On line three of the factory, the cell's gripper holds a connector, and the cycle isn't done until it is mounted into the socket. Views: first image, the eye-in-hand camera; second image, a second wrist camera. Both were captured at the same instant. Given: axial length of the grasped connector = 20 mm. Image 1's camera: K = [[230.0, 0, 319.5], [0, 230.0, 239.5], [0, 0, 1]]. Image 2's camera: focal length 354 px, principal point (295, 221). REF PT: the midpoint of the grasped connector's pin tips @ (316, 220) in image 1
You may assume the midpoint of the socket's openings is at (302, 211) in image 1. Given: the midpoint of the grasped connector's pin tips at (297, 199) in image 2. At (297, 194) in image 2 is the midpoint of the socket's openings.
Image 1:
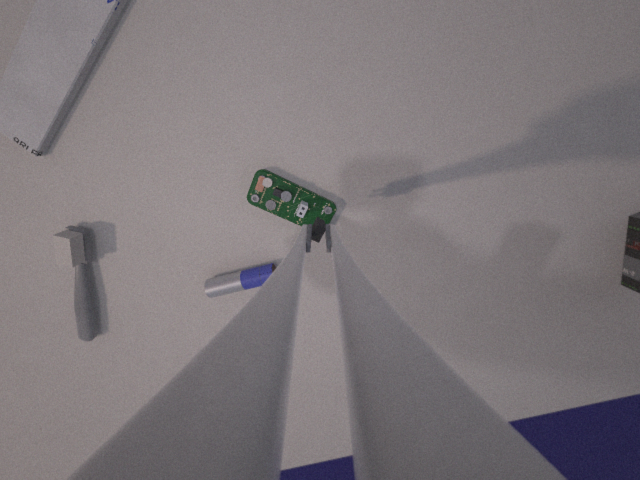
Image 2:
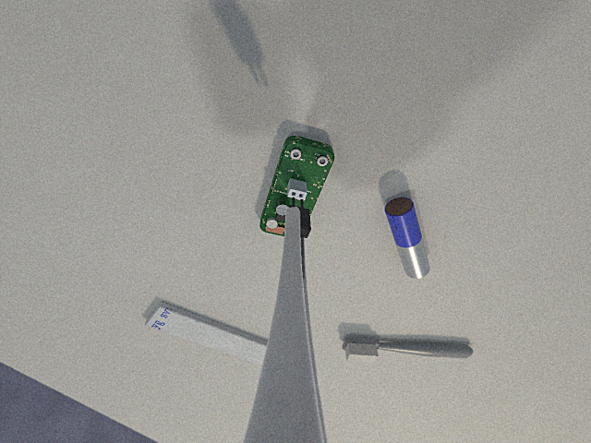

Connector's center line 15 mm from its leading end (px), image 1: (317, 230)
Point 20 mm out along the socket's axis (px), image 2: (298, 223)
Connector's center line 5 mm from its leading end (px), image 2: (297, 206)
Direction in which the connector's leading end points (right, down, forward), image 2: [-0.02, -0.64, 0.77]
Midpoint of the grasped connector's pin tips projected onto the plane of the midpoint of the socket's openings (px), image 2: (296, 179)
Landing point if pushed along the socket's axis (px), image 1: (315, 212)

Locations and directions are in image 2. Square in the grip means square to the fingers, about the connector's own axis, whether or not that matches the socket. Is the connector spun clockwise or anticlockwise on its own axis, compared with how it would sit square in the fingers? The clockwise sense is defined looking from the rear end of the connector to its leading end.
Clockwise

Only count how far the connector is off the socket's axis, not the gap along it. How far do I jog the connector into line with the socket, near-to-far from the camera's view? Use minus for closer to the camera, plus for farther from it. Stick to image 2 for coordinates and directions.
+8.4 mm

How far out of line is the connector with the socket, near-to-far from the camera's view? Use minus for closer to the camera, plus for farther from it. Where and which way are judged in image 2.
-8.4 mm

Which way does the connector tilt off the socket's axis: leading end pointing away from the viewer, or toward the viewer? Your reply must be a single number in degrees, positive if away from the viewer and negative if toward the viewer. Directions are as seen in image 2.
0

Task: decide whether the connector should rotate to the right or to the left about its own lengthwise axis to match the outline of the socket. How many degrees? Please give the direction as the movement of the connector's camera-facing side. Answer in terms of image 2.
Unclear from this view: somewhere between 3° left and 26° right. A closer look or another angle would help.

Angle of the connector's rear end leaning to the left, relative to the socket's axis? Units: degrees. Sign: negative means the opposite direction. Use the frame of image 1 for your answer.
0
